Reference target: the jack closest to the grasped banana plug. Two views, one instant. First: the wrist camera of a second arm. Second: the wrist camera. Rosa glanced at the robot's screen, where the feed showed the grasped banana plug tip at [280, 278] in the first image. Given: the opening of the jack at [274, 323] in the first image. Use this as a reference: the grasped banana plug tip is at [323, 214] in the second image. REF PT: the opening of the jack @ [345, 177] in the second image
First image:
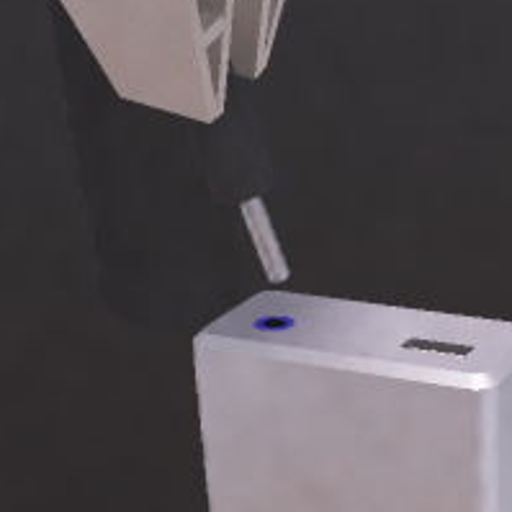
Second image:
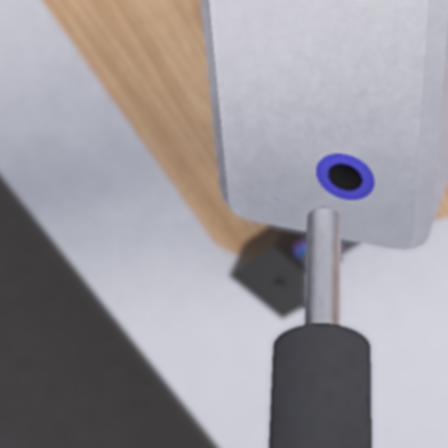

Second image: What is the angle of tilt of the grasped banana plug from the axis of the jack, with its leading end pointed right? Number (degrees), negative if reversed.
-17.5
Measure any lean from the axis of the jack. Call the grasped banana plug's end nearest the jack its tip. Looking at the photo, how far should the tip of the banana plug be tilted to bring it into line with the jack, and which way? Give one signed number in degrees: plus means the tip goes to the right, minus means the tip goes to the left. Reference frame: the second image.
17.5°
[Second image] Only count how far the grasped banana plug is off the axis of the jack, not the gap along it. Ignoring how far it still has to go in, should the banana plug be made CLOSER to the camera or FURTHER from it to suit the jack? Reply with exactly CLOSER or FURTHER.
FURTHER
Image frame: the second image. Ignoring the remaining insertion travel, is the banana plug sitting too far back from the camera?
No.
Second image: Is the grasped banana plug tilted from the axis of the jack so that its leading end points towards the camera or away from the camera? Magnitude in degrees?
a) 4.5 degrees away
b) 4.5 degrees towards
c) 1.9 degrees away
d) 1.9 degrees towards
b
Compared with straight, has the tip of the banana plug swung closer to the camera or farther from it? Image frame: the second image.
closer
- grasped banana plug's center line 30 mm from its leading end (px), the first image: [219, 123]
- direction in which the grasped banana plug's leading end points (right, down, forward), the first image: [0.27, 0.76, 0.60]
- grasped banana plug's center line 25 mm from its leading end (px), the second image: [320, 407]
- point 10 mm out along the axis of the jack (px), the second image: [321, 233]
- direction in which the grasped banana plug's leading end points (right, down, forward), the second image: [0.01, -0.83, 0.55]
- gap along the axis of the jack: 9 mm
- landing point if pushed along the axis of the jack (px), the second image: [344, 165]
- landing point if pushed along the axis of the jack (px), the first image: [283, 324]
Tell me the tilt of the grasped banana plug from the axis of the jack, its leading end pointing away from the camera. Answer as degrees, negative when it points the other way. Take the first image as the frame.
9.0
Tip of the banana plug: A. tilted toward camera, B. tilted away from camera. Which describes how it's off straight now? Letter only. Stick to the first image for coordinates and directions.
B
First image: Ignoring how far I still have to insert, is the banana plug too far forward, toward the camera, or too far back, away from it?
It's too far forward.
